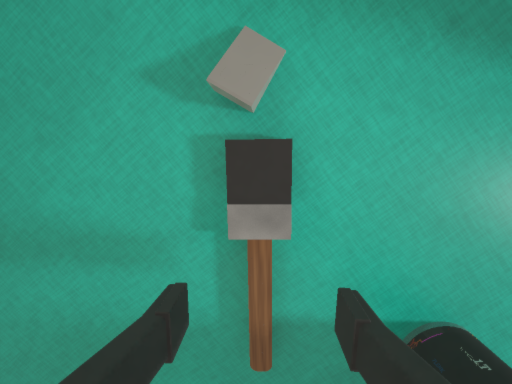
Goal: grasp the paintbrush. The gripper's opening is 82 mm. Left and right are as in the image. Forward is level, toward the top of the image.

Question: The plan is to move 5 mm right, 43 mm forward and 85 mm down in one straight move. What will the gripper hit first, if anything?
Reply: The table

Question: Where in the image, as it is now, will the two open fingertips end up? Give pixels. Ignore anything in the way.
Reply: [223, 199] and [314, 201]
